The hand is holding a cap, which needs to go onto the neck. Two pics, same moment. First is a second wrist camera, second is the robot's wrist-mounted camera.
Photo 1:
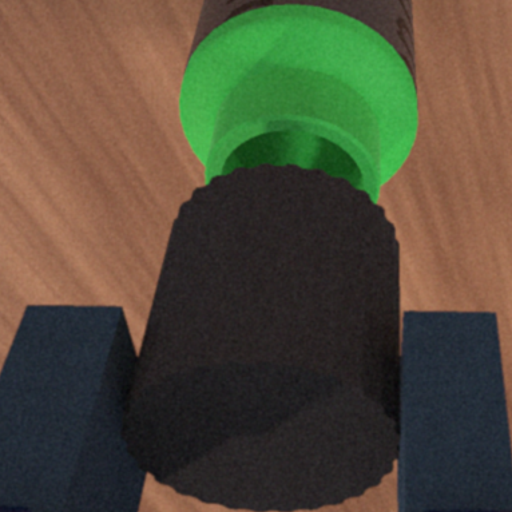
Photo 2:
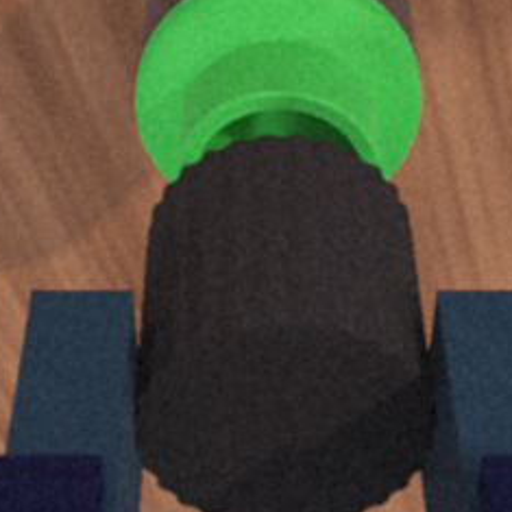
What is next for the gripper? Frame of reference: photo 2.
It's lined up and straight, so guide it straight on.
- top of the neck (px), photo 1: x=292, y=187
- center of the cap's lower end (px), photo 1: x=286, y=251
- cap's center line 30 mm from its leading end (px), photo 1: x=264, y=432
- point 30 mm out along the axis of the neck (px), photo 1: x=277, y=343
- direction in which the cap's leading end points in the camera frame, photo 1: [-0.01, -0.71, 0.70]
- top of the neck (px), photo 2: x=278, y=181
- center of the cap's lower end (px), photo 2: x=279, y=243
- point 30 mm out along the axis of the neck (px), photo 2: x=279, y=338
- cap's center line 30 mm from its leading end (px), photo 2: x=284, y=421
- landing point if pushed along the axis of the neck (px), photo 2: x=278, y=179
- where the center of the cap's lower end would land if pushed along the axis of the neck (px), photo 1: x=292, y=189
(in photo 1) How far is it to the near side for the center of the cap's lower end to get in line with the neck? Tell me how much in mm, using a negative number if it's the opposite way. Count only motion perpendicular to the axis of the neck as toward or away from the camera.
0
